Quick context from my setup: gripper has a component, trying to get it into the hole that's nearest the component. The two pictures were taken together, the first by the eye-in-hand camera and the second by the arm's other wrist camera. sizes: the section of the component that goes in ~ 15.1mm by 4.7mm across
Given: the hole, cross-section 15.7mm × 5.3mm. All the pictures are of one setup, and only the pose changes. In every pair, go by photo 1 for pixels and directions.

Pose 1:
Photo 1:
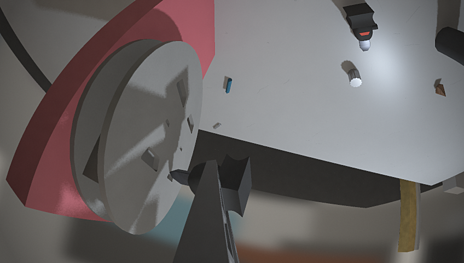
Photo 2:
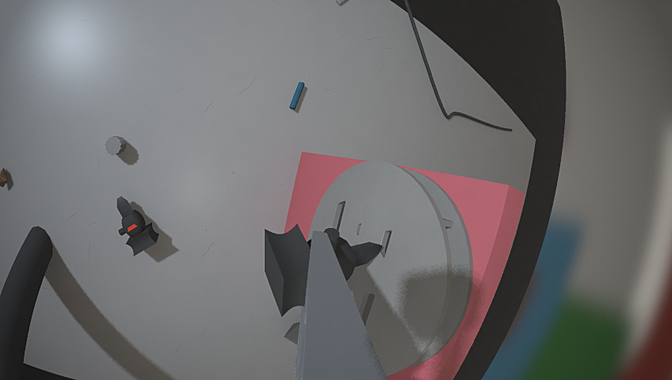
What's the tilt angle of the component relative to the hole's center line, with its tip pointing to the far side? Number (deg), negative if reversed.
16
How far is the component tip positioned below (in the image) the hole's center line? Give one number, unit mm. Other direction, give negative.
-2.2
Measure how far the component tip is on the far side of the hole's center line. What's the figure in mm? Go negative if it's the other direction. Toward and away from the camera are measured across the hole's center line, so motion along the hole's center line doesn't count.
-3.7
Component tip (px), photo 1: [171, 174]
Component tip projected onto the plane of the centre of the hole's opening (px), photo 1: [170, 173]
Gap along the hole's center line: 1.1 mm

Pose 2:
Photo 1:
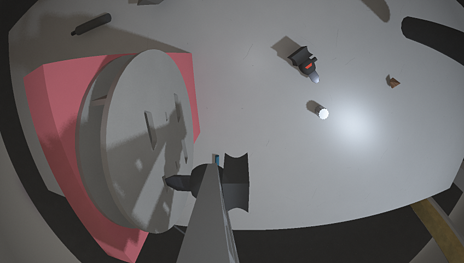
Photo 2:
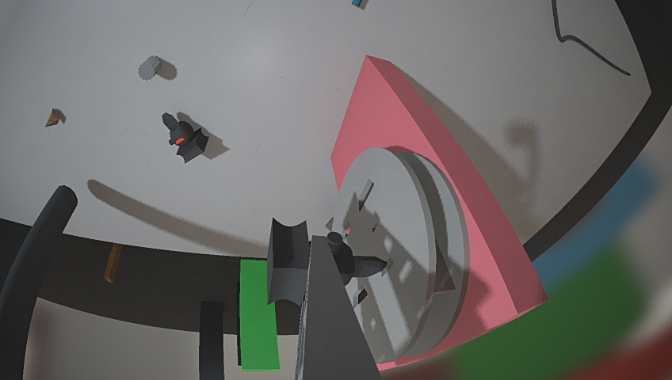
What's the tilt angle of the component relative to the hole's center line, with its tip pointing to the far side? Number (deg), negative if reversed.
-2
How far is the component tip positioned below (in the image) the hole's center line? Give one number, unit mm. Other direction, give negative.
-1.6
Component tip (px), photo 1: [166, 181]
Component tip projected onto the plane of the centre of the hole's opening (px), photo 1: [165, 181]
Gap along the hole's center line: 0.2 mm

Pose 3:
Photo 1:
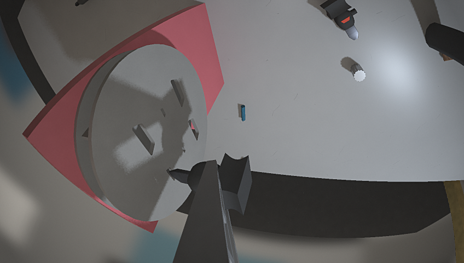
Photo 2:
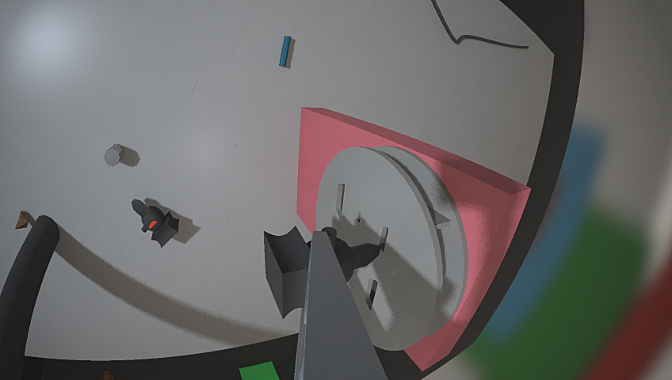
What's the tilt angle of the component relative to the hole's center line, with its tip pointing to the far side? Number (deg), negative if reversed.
0
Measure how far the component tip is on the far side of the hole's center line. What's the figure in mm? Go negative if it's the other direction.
-6.0
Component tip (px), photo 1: [170, 173]
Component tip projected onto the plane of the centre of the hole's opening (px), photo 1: [167, 172]
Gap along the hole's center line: 3.3 mm

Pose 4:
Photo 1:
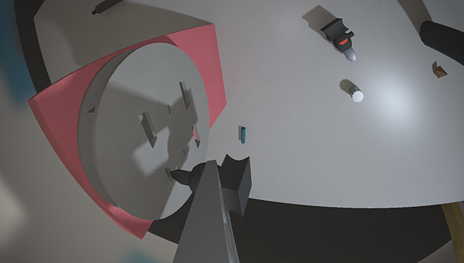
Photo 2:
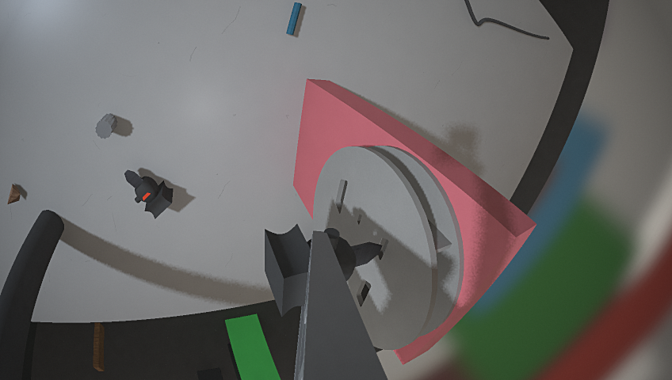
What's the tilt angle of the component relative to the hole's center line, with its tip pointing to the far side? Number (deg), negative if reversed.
0
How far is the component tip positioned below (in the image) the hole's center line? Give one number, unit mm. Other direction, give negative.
0.0
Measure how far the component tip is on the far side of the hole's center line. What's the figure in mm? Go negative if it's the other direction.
0.0
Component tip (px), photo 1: [171, 174]
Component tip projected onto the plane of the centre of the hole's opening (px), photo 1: [169, 173]
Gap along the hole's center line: 1.5 mm

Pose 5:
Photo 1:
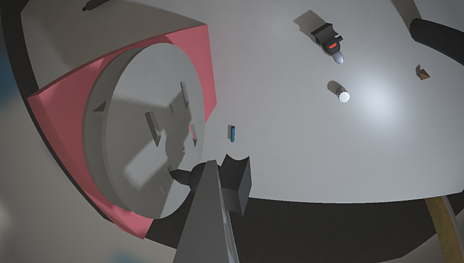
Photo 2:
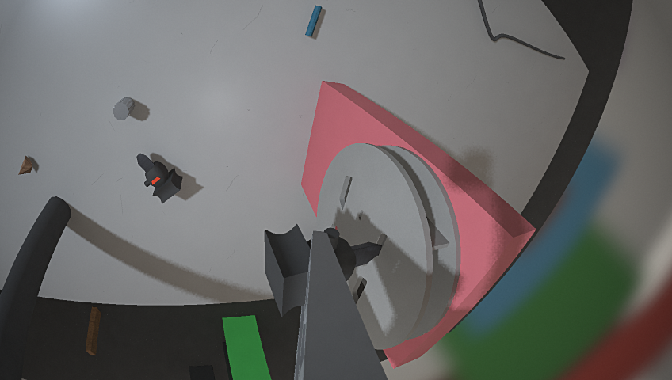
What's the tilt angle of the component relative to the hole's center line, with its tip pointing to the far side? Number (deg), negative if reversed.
5
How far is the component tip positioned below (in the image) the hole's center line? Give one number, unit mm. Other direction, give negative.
1.5
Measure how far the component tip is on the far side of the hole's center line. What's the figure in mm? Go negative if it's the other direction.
-2.6
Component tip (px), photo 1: [171, 174]
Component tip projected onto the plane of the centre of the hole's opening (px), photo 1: [169, 173]
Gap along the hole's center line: 1.4 mm
